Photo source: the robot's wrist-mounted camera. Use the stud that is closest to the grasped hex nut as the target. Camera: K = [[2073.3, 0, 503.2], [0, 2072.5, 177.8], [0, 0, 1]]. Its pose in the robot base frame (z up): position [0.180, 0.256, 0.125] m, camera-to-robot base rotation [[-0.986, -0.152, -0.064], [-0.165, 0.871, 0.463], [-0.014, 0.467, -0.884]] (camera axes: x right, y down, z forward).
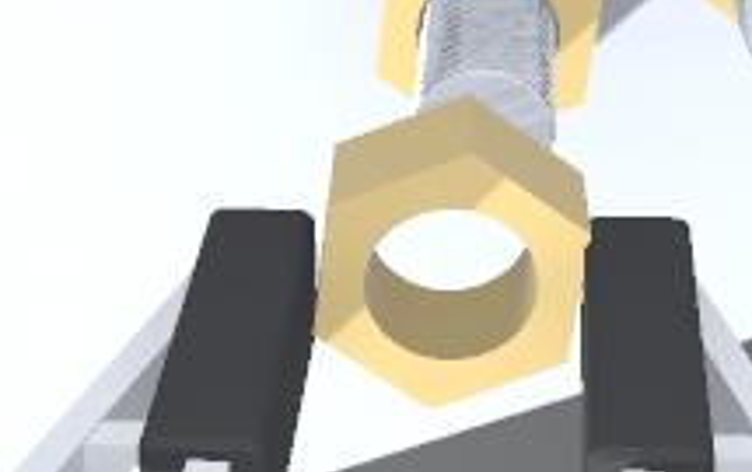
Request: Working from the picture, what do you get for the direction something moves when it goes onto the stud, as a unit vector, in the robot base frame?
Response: [0.00, 0.00, -1.00]
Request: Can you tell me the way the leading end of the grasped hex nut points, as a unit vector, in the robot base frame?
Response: [0.05, 0.01, -1.00]
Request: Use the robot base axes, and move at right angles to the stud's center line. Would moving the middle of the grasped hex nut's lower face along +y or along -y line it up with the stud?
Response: -y
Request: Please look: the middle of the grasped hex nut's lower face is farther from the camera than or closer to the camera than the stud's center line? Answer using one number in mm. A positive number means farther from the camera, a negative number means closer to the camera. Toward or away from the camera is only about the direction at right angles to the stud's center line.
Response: 2
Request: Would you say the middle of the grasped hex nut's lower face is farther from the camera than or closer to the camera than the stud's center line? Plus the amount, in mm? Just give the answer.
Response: Farther, 2 mm
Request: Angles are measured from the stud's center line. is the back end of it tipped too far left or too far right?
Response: right
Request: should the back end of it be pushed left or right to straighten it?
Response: left
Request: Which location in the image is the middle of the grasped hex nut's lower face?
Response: (449, 219)
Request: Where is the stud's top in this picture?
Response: (483, 134)
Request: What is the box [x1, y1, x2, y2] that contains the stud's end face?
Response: [412, 70, 553, 196]
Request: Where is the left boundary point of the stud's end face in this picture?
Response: (412, 130)
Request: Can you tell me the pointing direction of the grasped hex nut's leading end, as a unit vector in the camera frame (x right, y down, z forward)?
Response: [-0.03, -0.47, 0.88]
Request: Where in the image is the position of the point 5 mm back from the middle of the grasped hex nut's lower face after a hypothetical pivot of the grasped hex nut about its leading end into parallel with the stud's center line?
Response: (446, 257)
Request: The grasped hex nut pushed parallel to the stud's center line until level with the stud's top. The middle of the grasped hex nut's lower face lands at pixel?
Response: (454, 163)
